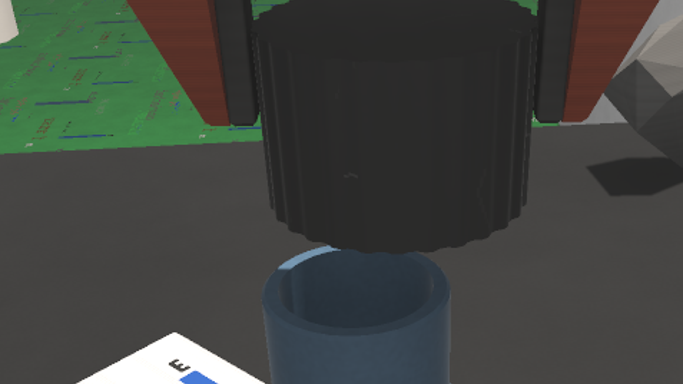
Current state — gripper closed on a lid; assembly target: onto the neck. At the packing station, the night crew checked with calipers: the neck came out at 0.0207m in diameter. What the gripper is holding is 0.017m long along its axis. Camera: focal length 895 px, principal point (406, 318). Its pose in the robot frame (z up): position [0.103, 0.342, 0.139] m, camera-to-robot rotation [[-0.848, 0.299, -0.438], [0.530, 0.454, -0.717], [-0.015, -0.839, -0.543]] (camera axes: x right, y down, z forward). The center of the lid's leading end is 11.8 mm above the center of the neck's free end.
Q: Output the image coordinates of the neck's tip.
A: (356, 285)
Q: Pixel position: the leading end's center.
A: (398, 192)
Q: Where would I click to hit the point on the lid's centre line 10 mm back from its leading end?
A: (396, 95)
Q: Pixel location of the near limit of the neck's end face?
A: (355, 335)
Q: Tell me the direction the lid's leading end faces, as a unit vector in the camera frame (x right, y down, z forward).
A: [0.02, 0.84, 0.54]
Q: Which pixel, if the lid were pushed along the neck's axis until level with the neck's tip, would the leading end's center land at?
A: (400, 292)
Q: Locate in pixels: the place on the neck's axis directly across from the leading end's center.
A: (350, 186)
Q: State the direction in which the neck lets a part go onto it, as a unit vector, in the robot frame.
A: [0.00, 0.00, -1.00]
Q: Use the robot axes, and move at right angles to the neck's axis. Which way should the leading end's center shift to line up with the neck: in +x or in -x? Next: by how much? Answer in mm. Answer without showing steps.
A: 3.2 mm +x
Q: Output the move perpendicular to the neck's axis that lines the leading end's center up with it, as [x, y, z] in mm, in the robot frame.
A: [3.2, -4.1, 0.0]
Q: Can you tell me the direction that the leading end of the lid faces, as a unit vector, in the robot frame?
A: [0.00, 0.00, -1.00]
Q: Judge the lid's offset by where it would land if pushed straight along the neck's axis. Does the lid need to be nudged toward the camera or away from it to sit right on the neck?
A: Away from it
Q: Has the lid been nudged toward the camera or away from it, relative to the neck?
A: Toward it
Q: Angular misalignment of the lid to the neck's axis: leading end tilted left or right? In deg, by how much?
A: 0°
